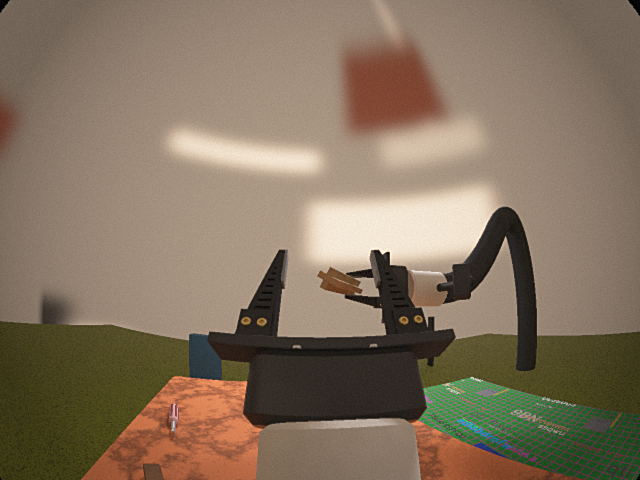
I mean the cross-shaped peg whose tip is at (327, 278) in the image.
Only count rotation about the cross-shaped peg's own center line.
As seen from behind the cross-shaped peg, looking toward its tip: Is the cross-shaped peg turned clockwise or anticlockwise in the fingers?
anticlockwise
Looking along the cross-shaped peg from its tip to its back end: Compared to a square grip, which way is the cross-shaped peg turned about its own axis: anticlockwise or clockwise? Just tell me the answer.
clockwise
